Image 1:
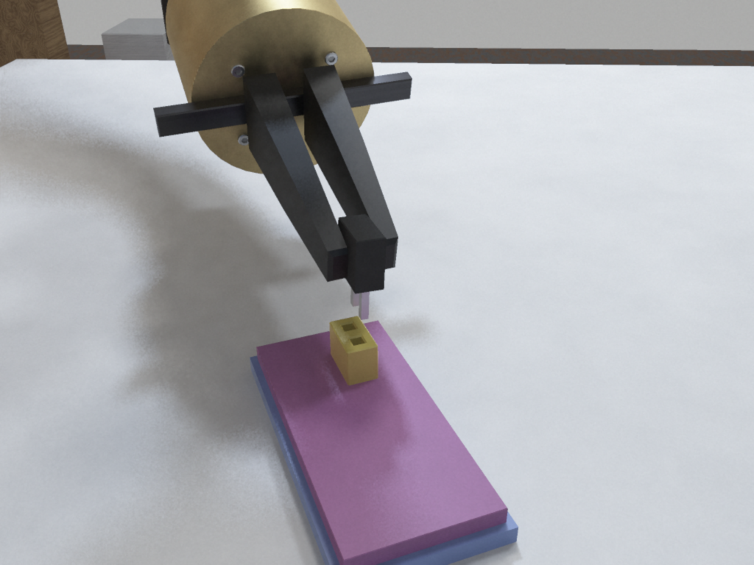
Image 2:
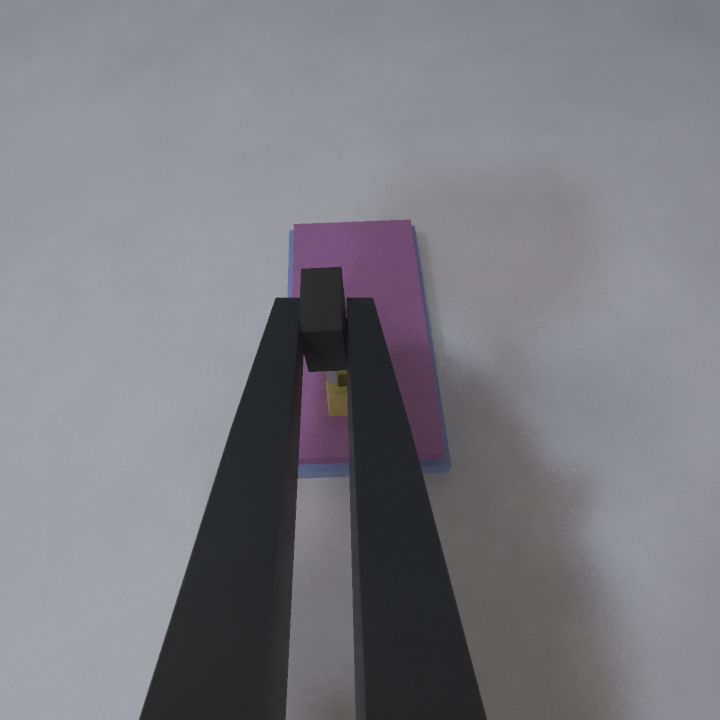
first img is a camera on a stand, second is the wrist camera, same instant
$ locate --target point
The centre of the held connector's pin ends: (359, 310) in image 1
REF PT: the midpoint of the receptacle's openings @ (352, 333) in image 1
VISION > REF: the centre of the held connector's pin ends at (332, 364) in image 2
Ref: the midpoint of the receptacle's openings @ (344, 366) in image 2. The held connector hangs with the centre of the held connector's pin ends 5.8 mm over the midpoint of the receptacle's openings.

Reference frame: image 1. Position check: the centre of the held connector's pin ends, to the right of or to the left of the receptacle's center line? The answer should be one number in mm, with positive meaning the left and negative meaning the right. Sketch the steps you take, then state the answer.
Tip at (359, 310), receptacle at (352, 333)
Gap along the axis ≈ 5.8 mm
Pushed straight in, it lands at (359, 326)
Its miss has a component of 6.9 px to the right
Scale that way ≈ 3.23 px/mm
Offset = 6.9 / 3.23 = 2.1 mm
=> -2.1
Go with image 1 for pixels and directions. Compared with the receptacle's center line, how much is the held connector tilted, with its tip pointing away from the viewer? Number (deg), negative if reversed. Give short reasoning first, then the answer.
Tip at (359, 310)
20 mm back along its center line: (361, 253)
If it were straight, that would be at (358, 253)
The difference has a component of 0.6 px away from the viewer
At about 1.63 px/mm, that's 0.6 / 1.63 = 0.4 mm
Its back end leans asin(0.4 / 20) = 1° that way, so its tip points toward the viewer
=> -1
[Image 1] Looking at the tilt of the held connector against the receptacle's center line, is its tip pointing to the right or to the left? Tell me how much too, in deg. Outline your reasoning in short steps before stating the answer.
Tip at (359, 310)
20 mm back along its center line: (361, 253)
If it were straight, that would be at (358, 253)
The difference has a component of 2.9 px to the right
At about 3.4 px/mm, that's 2.9 / 3.4 = 0.9 mm
Its back end leans asin(0.9 / 20) = 3° that way, so its tip points to the left
=> Left, 3°
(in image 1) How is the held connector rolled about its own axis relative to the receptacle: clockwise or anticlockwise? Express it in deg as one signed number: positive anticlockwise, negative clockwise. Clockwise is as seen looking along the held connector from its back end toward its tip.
-1
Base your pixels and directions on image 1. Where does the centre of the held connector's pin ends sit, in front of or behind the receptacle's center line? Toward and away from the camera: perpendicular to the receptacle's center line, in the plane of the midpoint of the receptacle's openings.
Behind
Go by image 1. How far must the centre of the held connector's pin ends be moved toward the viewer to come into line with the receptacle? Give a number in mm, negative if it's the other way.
3.6
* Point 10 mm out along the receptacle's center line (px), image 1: (352, 305)
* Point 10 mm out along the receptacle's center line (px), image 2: (343, 346)
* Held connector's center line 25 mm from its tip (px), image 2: (322, 307)
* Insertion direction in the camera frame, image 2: [0.02, 0.52, 0.86]
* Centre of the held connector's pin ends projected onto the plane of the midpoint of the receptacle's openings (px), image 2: (333, 375)
